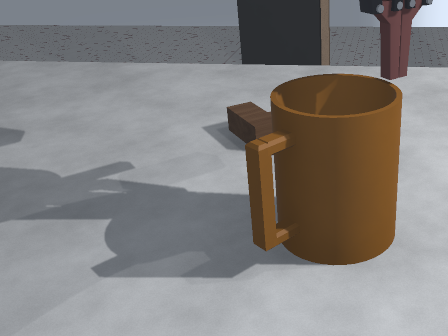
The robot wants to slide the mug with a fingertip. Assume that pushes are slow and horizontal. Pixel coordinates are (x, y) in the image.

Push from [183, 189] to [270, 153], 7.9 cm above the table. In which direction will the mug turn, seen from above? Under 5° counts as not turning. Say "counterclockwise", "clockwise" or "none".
none
